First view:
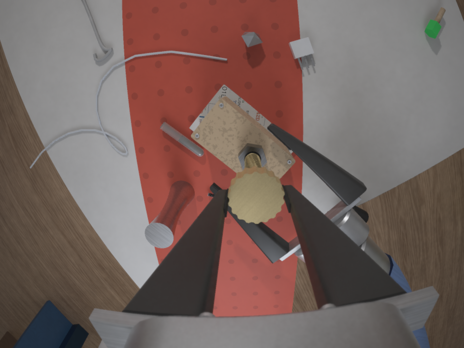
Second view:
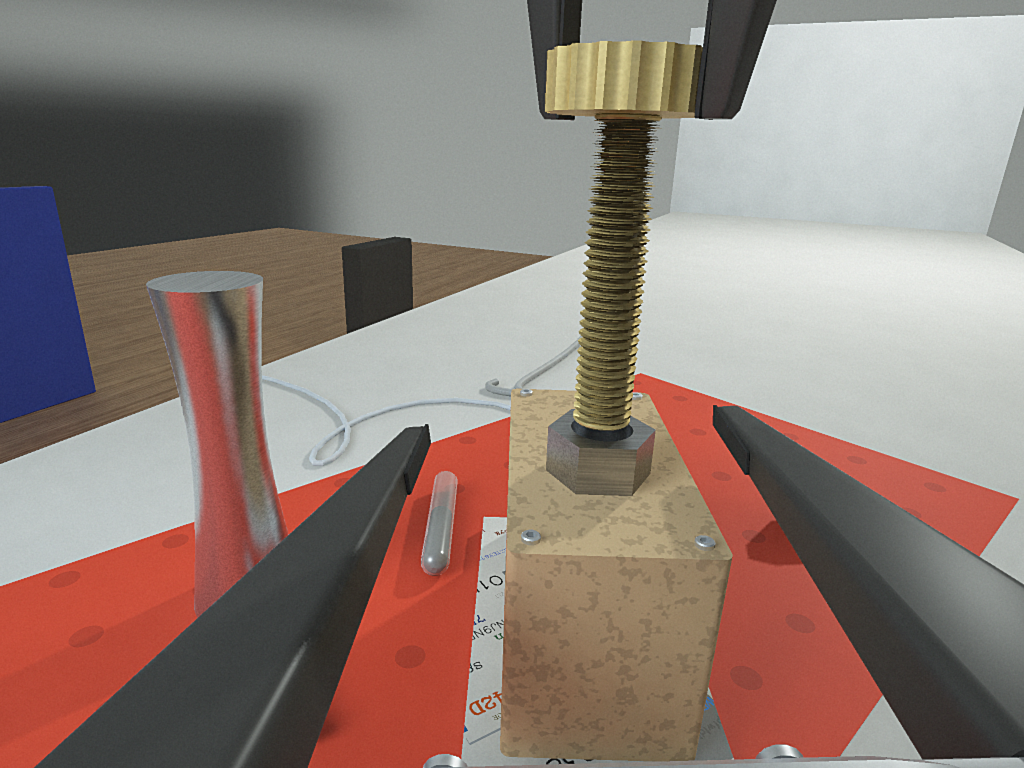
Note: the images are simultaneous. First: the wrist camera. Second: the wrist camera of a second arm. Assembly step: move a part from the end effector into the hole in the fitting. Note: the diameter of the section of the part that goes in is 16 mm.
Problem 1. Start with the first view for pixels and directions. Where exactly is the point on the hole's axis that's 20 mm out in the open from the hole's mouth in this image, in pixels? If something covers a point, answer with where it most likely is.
(253, 165)
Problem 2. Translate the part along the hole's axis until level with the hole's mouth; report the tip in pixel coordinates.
(252, 159)
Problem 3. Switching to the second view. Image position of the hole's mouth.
(602, 427)
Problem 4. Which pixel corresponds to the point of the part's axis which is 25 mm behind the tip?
(609, 331)
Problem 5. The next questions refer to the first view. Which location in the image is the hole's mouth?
(252, 159)
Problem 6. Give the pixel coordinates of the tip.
(252, 160)
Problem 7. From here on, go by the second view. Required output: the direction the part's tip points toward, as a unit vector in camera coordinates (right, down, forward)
[-0.03, 0.94, 0.35]
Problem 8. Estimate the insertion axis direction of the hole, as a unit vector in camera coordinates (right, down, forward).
[-0.03, 0.94, 0.35]
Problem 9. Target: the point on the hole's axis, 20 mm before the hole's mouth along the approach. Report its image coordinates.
(608, 358)
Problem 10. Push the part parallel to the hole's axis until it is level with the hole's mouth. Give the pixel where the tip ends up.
(600, 427)
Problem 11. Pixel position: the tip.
(601, 419)
